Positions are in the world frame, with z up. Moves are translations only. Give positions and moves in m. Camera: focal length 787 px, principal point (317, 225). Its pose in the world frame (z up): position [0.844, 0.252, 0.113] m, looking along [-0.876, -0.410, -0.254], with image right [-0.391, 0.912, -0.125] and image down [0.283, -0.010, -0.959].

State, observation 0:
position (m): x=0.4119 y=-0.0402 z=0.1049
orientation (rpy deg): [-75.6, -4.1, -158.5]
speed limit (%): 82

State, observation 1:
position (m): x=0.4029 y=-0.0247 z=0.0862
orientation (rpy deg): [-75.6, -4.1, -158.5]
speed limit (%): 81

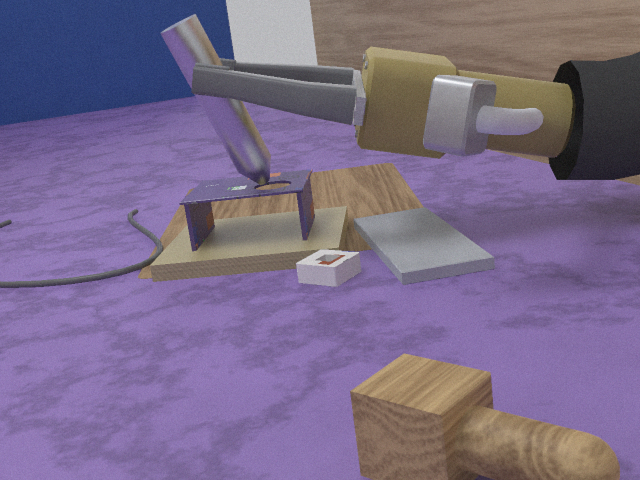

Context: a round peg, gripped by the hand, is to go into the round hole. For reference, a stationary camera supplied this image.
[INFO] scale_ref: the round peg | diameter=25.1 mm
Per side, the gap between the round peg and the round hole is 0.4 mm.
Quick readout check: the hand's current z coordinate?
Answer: 0.0862 m
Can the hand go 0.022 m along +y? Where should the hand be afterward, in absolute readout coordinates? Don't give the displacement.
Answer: x=0.4029 y=-0.0027 z=0.0862
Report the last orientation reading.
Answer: [-75.6, -4.1, -158.5]
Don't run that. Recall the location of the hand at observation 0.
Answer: x=0.4119 y=-0.0402 z=0.1049
